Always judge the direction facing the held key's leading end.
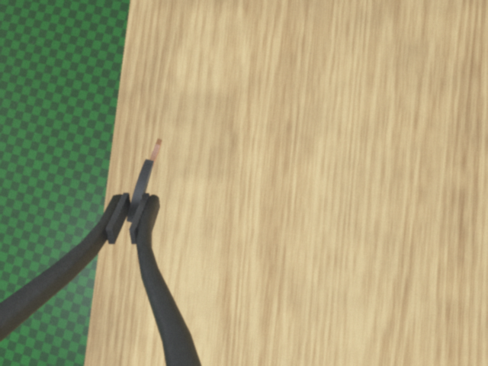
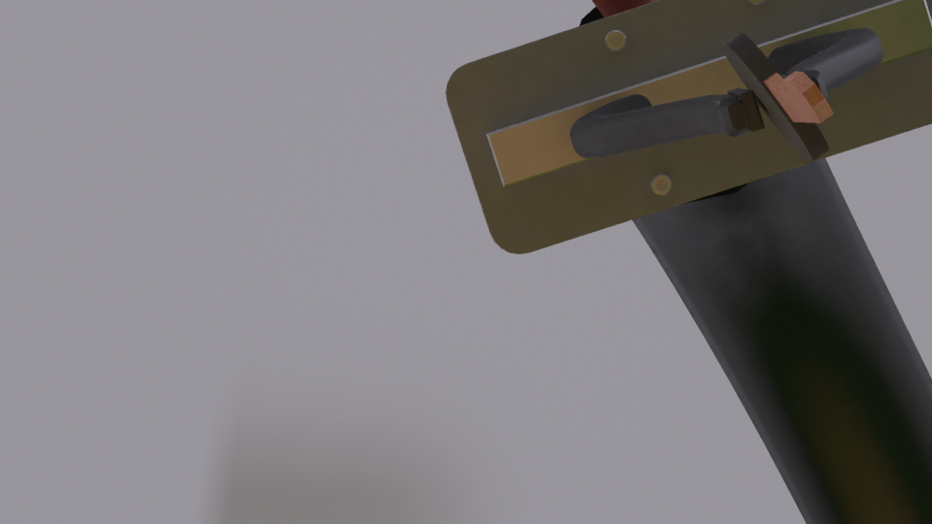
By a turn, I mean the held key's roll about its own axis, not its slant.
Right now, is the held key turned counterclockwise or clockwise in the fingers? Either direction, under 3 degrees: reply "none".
Counterclockwise
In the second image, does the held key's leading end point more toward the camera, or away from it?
Toward
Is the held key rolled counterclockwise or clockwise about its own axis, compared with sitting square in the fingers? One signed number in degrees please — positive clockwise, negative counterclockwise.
-19
